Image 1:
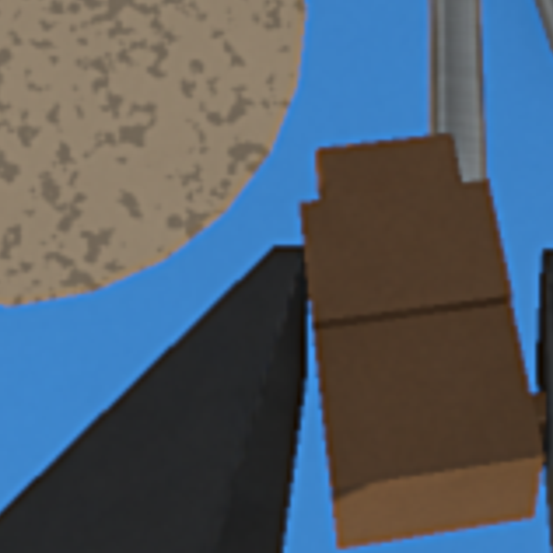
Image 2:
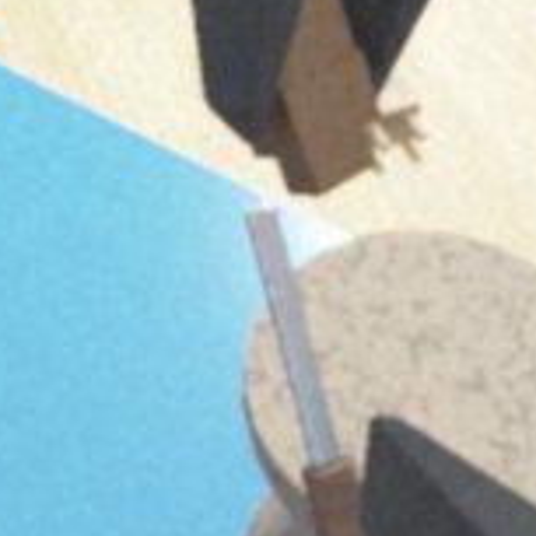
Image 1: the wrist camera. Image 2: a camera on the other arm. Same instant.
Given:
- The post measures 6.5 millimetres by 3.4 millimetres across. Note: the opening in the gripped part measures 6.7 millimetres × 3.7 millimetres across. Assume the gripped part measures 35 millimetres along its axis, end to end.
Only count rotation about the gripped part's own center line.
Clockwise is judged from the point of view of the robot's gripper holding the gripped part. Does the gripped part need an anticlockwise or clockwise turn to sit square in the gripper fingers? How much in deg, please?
0 deg
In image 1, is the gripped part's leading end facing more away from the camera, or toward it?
Away
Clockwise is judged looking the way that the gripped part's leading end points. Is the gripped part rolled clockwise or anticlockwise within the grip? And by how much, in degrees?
0 deg
